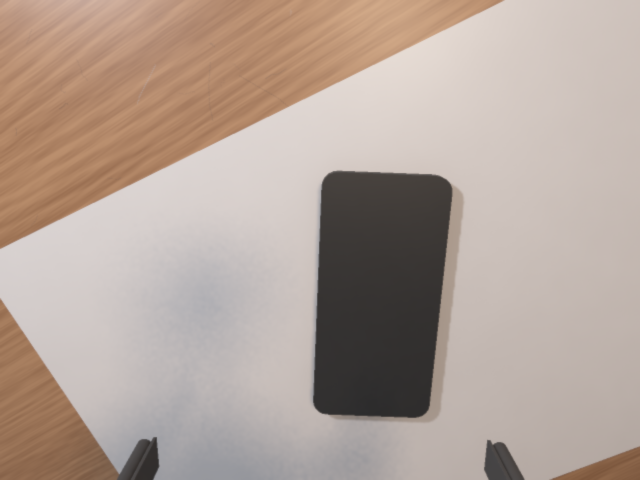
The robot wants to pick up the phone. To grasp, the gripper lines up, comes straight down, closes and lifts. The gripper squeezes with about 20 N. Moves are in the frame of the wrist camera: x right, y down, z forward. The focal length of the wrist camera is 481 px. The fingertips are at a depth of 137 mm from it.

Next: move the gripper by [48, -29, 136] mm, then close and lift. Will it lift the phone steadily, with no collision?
No.

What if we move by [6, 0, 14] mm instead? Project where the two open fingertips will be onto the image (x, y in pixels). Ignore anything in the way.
[191, 432] and [489, 435]

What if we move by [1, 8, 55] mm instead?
[207, 410] and [440, 412]

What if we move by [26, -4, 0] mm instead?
[250, 438] and [577, 441]

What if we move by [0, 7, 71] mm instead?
[213, 395] and [428, 397]

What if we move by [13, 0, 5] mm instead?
[208, 443] and [524, 446]

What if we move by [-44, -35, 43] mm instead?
[78, 306] and [326, 308]
